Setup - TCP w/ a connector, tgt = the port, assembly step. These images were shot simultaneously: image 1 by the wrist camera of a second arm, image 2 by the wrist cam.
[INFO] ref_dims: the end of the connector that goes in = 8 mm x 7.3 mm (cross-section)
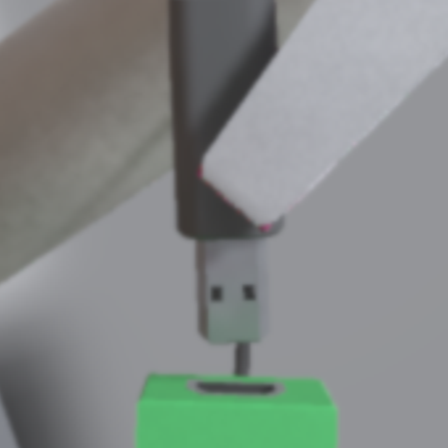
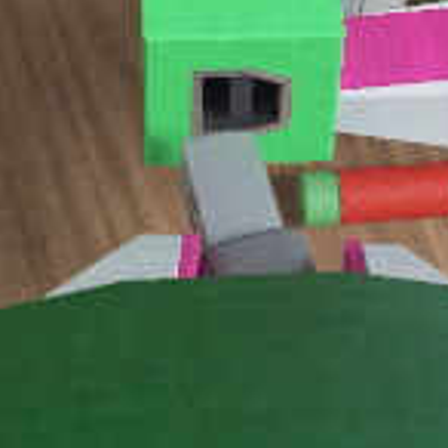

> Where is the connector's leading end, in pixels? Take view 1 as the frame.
[234, 332]

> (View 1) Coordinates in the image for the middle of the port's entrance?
[236, 388]

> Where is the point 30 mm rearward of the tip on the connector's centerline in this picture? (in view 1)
[224, 67]

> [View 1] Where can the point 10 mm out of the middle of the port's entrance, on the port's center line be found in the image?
[239, 295]

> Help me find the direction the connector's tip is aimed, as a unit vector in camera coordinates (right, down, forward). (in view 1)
[0.04, 0.99, 0.13]

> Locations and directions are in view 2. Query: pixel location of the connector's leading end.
[215, 153]

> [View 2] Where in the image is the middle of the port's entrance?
[241, 103]

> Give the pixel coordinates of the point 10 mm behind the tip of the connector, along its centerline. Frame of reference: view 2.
[242, 245]

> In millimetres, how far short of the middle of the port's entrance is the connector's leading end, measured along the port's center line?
6 mm

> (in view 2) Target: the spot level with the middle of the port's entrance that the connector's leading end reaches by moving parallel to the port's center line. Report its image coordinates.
[214, 106]

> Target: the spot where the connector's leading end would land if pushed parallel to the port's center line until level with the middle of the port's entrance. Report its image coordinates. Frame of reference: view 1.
[232, 384]

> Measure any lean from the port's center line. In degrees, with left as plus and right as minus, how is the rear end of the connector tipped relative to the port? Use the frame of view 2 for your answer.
-12°

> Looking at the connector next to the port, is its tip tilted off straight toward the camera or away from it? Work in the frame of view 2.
Its tip is tilted off toward the camera.

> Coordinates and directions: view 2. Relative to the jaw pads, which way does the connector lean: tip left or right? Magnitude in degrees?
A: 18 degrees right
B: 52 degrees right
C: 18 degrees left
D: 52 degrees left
C

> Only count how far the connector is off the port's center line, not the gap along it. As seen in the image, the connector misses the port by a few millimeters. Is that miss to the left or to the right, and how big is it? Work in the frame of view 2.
To the left, 3 mm

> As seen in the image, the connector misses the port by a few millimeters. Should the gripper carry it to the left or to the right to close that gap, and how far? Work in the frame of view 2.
To the right, 3 mm
